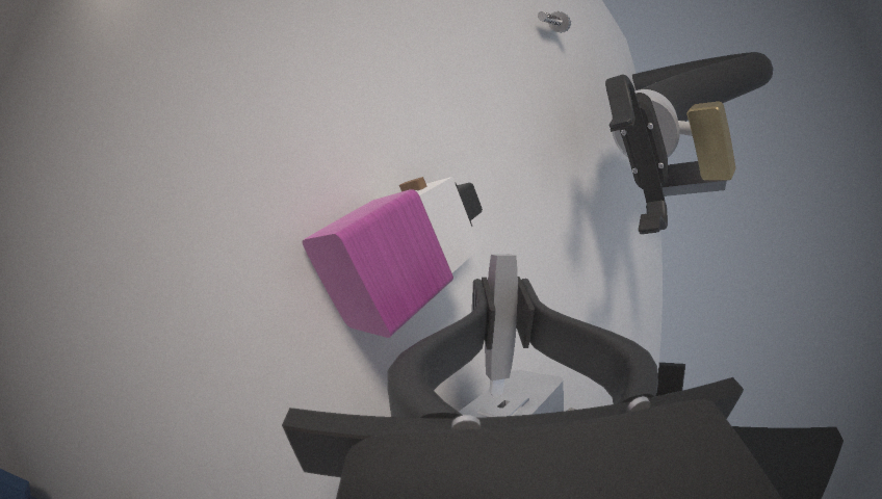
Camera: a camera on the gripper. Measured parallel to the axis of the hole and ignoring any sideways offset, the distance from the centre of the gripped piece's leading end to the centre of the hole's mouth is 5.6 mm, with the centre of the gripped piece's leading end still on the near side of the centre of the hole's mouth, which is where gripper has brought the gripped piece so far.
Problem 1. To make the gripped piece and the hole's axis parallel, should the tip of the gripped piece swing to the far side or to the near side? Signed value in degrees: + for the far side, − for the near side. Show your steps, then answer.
Tip at (496, 397)
50 mm back along its center line: (503, 269)
If it were straight, that would be at (479, 271)
The difference has a component of 0.6 px to the far side
At about 0.52 px/mm, that's 0.6 / 0.52 = 1.2 mm
Its rear end leans asin(1.2 / 50) = 1° that way, so its tip points to the near side
So: 1
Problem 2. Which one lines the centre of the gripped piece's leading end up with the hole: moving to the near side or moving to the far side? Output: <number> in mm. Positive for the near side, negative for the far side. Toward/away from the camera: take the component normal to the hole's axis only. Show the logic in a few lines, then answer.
Tip at (496, 397), hole at (503, 404)
Gap along the axis ≈ 5.6 mm
Pushed straight in, it lands at (497, 409)
Its miss has a component of 4.3 px to the near side
Scale that way ≈ 1.33 px/mm
Offset = 4.3 / 1.33 = 3.2 mm
So: -3.2
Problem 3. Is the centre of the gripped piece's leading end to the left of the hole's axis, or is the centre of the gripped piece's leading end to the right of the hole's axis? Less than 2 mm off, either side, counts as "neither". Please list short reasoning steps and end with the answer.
Tip at (496, 397), hole at (503, 404)
Gap along the axis ≈ 5.6 mm
Pushed straight in, it lands at (497, 409)
Its miss has a component of 6.6 px left
Scale that way ≈ 2.54 px/mm
Offset = 6.6 / 2.54 = 2.6 mm
So: left
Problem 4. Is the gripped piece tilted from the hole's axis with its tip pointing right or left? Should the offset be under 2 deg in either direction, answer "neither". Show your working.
Tip at (496, 397)
50 mm back along its center line: (503, 269)
If it were straight, that would be at (479, 271)
The difference has a component of 24.0 px right
At about 2.89 px/mm, that's 24.0 / 2.89 = 8.3 mm
Its rear end leans asin(8.3 / 50) = 10° that way, so its tip points left
So: left
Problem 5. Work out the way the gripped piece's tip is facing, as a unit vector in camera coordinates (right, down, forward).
[-0.01, 1.00, 0.09]
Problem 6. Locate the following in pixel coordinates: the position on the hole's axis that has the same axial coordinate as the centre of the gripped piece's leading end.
(502, 392)
